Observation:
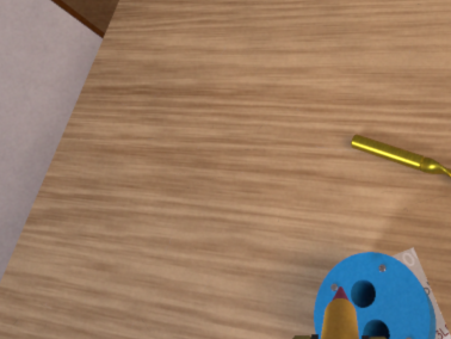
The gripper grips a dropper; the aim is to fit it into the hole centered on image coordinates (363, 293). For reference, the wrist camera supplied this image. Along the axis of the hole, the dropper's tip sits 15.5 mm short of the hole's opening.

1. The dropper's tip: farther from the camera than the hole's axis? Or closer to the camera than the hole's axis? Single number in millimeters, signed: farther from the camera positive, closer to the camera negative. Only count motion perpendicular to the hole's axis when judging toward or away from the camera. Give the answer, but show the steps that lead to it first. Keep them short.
Tip at [340, 288], hole at [363, 293]
Gap along the axis ≈ 15.5 mm
Pushed straight in, it lands at [348, 292]
Its miss has a component of 14.0 px farther from the camera
Scale that way ≈ 1.81 px/mm
Offset = 14.0 / 1.81 = 7.7 mm
Answer: 7.7
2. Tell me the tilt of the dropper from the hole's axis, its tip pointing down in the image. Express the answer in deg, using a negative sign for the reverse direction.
-11
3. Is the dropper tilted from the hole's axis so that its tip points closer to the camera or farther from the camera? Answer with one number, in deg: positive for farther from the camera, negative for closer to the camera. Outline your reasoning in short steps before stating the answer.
Tip at [340, 288]
50 mm back along its center line: [340, 319]
If it were straight, that would be at [308, 271]
The difference has a component of 45.5 px closer to the camera
At about 2.39 px/mm, that's 45.5 / 2.39 = 19.0 mm
Its back end leans asin(19.0 / 50) = 22° that way, so its tip points farther from the camera
Answer: 22
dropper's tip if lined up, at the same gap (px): [356, 289]
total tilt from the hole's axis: 25°
